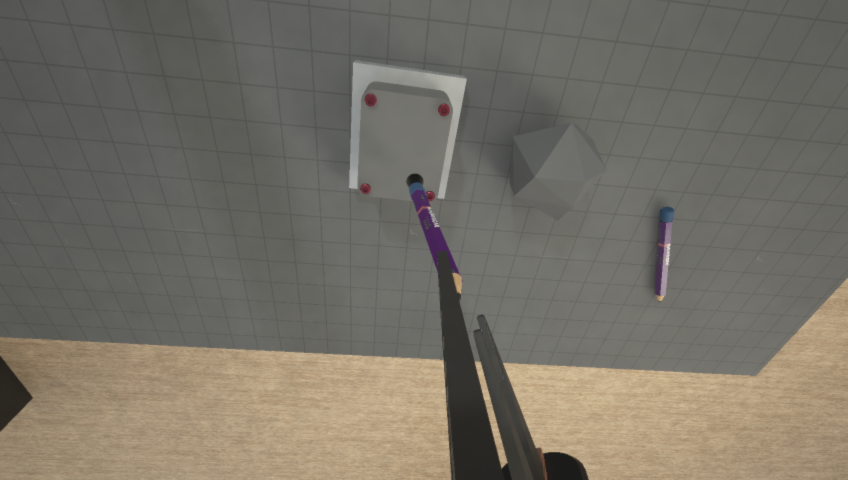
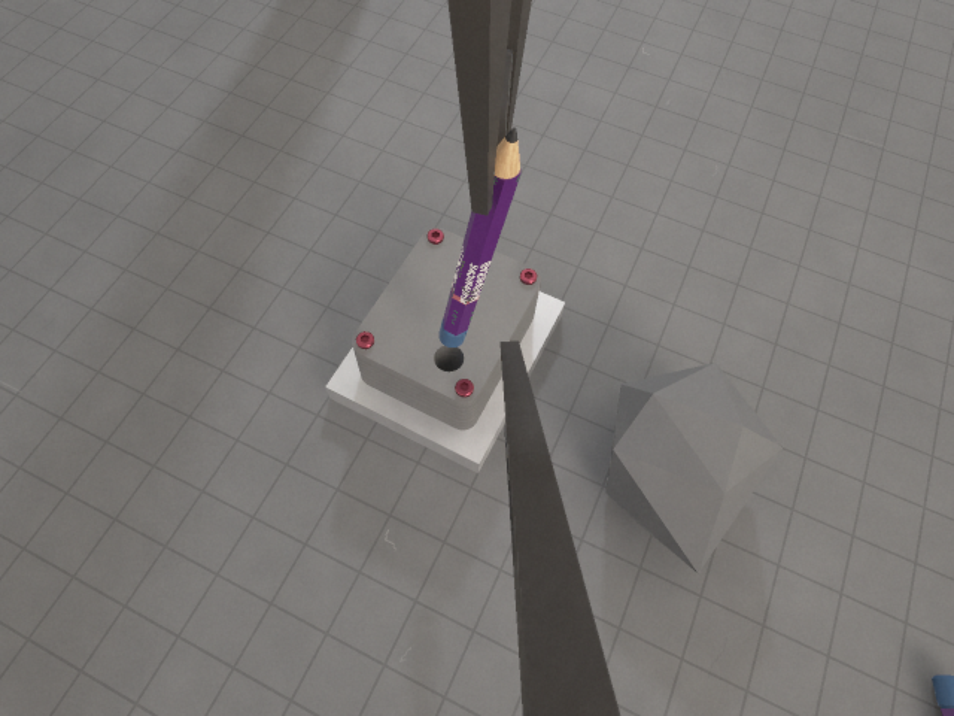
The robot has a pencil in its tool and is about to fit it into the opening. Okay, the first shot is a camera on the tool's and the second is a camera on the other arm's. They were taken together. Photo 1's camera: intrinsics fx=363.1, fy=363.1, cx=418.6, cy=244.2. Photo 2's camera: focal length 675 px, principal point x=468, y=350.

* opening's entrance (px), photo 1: x=414, y=181
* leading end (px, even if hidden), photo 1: x=416, y=189
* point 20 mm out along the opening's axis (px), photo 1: x=415, y=195
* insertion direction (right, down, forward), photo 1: [-0.02, -0.54, 0.84]
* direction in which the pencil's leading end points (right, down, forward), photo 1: [-0.16, -0.53, 0.83]
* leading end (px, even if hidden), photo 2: x=451, y=337
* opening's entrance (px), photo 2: x=449, y=358
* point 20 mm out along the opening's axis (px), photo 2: x=448, y=331
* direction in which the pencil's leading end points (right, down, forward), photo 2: [-0.16, 0.42, 0.89]
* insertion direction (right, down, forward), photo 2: [-0.02, 0.47, 0.88]
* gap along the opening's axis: 14.4 mm
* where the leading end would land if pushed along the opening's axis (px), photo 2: x=451, y=355
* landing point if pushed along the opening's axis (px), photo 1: x=415, y=179
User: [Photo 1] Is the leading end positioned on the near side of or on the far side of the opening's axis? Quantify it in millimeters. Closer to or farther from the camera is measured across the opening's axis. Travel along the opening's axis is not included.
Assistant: 1.3 mm to the near side
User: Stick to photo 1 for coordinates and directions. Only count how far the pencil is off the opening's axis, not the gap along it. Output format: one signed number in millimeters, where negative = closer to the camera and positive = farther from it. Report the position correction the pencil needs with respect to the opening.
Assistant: 1.3
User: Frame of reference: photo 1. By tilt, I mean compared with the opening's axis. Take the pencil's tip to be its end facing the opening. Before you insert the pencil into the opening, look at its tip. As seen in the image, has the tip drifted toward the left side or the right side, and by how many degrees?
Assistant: The left side, 8 degrees
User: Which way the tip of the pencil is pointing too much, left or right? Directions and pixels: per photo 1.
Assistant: It points too much to the left.
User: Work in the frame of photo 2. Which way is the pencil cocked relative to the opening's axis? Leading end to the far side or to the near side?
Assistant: far side
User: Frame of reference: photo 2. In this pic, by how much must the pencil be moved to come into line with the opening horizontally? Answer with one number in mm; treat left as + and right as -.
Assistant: +1.0 mm
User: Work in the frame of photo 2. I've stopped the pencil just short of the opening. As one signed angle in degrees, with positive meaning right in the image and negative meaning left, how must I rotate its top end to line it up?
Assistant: -8°
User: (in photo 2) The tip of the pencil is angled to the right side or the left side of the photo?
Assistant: It is angled to the left side.
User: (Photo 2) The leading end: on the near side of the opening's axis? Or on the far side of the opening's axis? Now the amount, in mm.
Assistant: 1.0 mm to the far side
